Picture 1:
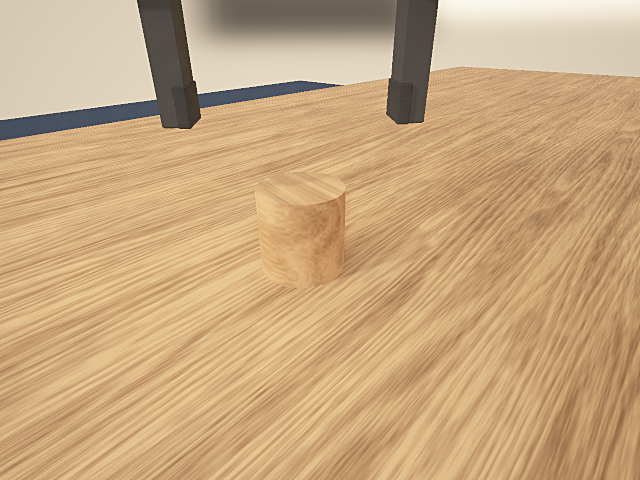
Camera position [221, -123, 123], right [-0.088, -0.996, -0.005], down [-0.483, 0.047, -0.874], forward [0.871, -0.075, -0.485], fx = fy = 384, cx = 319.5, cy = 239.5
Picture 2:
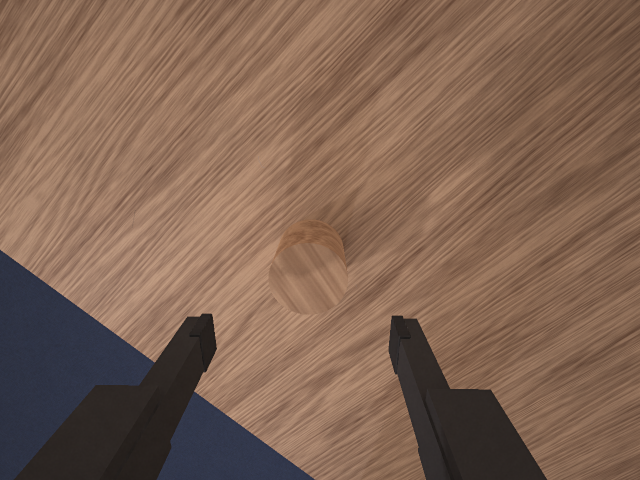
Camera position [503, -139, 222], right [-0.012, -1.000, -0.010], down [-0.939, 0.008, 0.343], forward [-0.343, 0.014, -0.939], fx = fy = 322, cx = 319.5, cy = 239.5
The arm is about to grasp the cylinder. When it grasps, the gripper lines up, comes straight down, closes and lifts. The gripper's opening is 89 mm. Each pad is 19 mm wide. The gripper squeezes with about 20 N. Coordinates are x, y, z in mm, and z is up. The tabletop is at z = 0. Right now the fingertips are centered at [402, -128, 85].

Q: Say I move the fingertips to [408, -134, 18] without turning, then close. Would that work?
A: Yes
